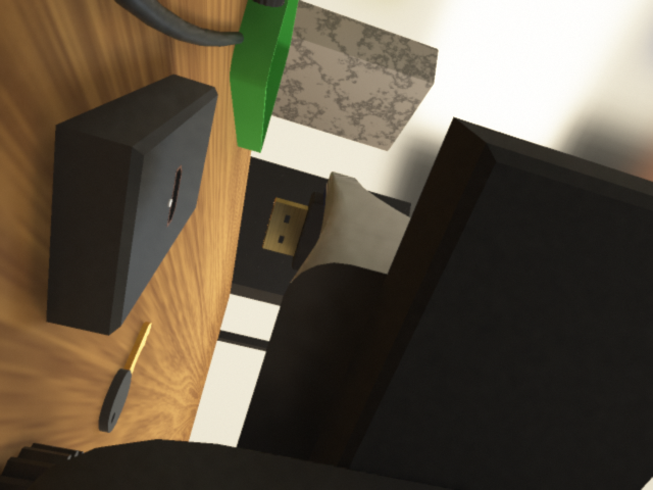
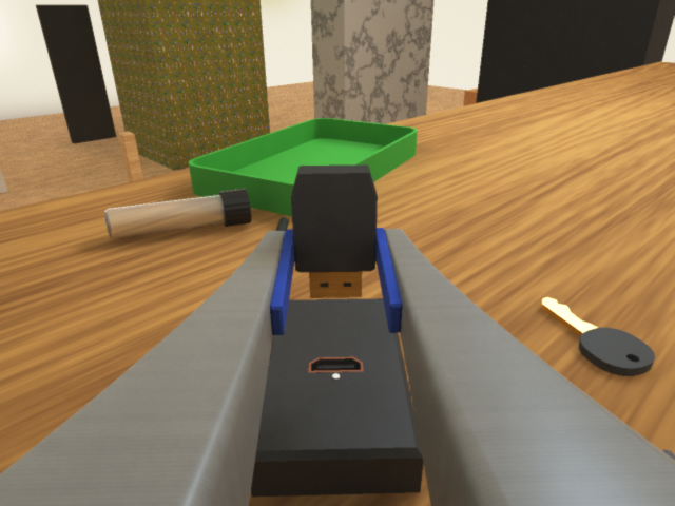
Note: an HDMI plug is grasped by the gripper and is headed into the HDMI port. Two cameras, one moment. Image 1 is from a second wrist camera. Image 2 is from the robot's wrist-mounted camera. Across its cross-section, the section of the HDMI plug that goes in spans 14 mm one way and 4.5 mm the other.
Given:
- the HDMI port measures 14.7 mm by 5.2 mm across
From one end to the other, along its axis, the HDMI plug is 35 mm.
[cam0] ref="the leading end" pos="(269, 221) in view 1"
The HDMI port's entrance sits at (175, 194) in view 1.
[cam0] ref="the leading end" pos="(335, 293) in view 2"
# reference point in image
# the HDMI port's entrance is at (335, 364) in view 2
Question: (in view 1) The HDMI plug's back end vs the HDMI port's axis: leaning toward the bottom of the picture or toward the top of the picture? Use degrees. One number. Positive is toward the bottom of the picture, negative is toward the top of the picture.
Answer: 0
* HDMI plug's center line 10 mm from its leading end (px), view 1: (305, 231)
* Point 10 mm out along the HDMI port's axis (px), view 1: (213, 205)
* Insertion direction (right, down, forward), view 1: [-0.95, -0.26, -0.15]
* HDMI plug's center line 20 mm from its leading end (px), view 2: (334, 227)
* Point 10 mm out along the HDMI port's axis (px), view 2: (335, 337)
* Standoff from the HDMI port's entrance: 24.8 mm
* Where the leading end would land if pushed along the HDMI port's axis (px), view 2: (336, 364)
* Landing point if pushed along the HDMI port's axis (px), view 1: (174, 195)
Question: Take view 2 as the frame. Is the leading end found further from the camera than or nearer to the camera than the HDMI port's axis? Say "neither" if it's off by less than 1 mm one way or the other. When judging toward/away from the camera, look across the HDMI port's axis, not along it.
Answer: neither
